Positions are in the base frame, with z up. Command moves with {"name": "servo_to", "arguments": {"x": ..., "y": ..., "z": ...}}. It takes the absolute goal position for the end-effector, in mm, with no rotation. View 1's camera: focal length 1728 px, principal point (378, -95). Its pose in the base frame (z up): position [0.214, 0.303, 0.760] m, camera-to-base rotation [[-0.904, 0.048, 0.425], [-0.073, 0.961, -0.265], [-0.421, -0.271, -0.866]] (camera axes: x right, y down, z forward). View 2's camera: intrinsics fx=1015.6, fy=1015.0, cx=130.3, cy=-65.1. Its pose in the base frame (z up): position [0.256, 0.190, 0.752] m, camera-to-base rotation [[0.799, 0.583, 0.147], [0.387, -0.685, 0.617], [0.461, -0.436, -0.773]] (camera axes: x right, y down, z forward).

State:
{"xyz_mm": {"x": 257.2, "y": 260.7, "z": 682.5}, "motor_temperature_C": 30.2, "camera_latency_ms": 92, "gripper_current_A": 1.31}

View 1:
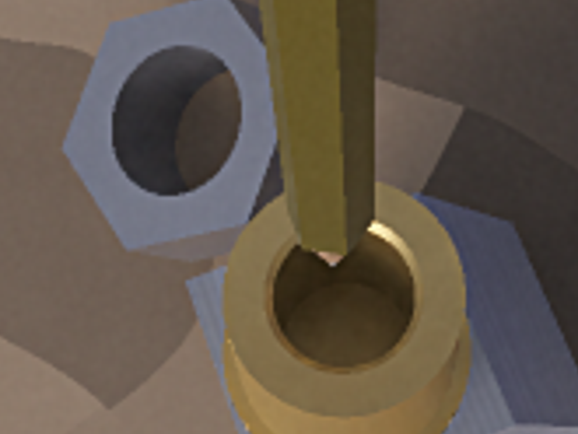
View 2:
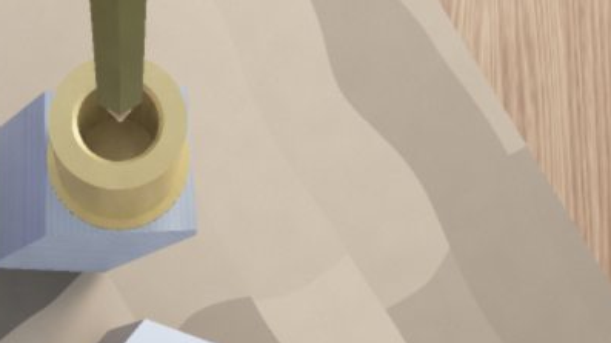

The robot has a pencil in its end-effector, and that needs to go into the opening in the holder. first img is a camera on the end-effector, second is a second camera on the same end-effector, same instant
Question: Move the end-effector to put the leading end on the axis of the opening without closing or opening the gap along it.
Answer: {"name": "servo_to", "arguments": {"x": 255.9, "y": 262.5, "z": 682.4}}
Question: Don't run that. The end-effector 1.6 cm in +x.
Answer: {"name": "servo_to", "arguments": {"x": 273.2, "y": 260.7, "z": 682.5}}
